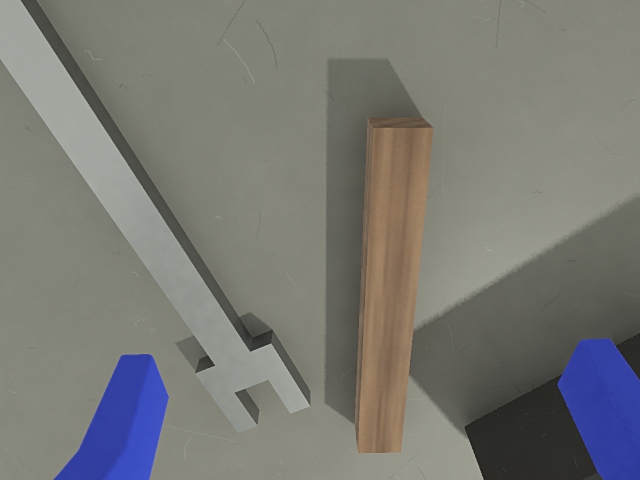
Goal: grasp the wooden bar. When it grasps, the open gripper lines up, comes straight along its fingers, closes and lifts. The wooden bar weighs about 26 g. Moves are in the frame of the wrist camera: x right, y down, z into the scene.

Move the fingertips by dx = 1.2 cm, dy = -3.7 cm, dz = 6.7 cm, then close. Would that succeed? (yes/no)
yes

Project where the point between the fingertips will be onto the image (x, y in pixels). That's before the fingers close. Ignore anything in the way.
[381, 218]

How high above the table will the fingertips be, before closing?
0.8 cm

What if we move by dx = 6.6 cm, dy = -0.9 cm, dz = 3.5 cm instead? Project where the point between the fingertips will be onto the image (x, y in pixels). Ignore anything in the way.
[580, 308]

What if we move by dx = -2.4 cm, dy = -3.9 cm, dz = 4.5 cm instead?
[276, 208]
